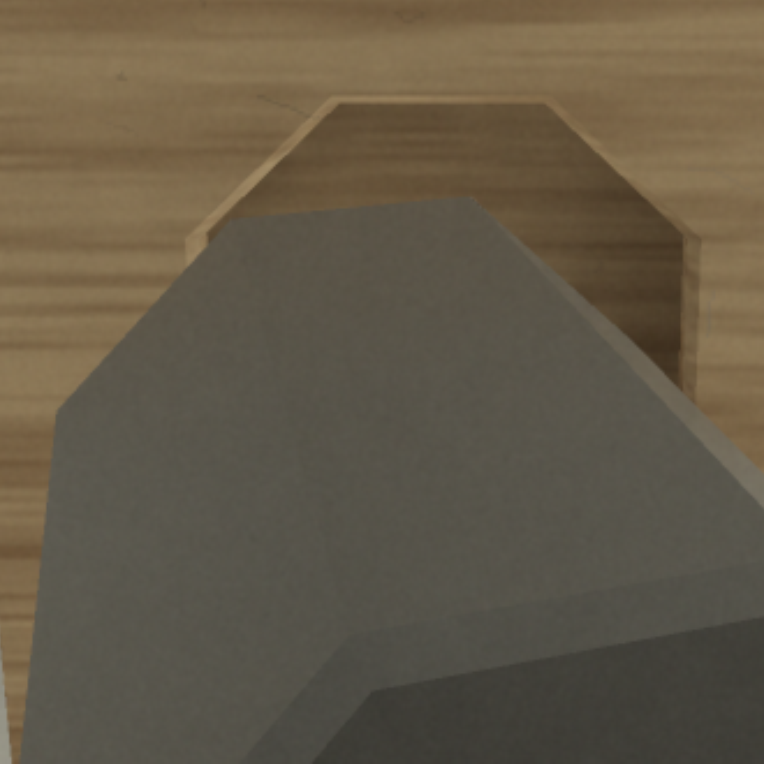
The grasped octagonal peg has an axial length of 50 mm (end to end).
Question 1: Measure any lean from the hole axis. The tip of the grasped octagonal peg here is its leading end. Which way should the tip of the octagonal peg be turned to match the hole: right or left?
Right
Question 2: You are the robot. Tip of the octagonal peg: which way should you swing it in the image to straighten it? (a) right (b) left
a
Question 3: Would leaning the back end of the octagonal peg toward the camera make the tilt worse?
Yes
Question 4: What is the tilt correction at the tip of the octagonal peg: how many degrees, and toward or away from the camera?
10.6° toward the camera
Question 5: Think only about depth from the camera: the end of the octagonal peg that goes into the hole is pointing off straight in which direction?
Away from the camera
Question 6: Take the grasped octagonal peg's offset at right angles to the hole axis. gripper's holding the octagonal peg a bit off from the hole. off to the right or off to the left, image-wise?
to the left
